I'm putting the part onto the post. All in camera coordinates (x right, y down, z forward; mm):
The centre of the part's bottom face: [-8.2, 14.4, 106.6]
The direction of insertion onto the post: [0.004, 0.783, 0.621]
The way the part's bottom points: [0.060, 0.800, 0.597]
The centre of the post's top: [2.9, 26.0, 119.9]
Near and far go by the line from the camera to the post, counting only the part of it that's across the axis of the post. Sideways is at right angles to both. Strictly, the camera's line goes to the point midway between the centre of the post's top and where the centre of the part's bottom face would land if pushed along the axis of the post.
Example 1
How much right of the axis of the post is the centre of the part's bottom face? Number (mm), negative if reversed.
-11.1
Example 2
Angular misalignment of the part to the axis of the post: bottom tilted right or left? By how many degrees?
Right, 3 degrees
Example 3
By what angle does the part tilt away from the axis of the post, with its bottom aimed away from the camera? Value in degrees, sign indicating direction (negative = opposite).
-2
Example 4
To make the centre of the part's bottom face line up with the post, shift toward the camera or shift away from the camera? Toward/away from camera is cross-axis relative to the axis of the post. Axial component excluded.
Away
